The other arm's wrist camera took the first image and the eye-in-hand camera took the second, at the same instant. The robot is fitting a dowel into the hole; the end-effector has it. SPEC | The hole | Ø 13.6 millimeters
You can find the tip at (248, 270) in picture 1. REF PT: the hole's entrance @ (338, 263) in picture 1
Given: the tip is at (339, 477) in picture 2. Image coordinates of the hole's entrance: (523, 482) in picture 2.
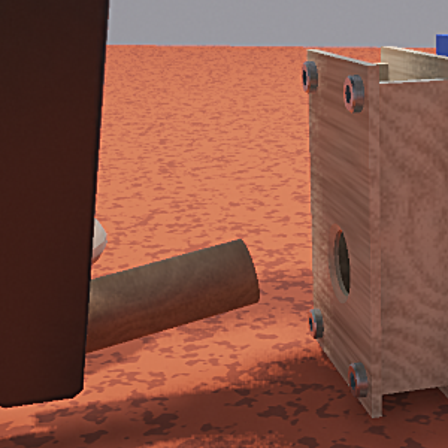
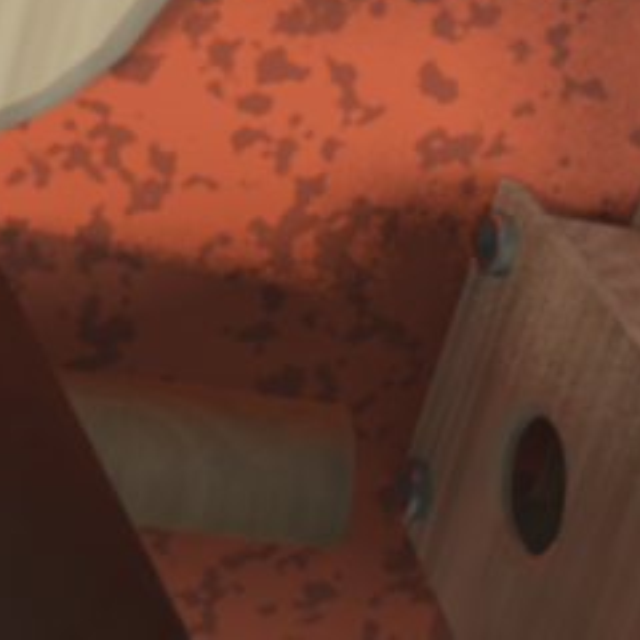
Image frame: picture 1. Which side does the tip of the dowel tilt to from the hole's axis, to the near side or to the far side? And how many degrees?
2.8° to the far side

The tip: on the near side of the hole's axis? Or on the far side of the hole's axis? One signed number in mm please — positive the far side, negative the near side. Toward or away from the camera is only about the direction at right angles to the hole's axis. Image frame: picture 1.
-1.6

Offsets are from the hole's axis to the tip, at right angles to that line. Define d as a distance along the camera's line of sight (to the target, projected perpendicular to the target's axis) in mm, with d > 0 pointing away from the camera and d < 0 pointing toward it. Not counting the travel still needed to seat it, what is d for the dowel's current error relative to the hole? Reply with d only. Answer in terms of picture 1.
-1.6

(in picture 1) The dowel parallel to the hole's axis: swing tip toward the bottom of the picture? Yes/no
Yes

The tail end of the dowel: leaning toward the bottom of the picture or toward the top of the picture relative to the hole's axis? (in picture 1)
Down
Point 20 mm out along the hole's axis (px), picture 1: (242, 273)
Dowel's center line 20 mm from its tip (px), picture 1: (150, 298)
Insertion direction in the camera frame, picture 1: [0.97, -0.08, 0.24]
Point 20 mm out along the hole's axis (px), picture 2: (333, 458)
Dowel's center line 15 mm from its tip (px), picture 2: (184, 457)
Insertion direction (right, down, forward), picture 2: [0.97, 0.18, 0.19]
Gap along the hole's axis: 19.2 mm
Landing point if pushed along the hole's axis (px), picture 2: (522, 499)
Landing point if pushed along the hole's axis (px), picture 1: (340, 261)

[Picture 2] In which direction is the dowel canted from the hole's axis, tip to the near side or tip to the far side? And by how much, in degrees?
10.2° to the near side

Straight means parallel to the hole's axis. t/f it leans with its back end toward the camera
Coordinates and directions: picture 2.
false
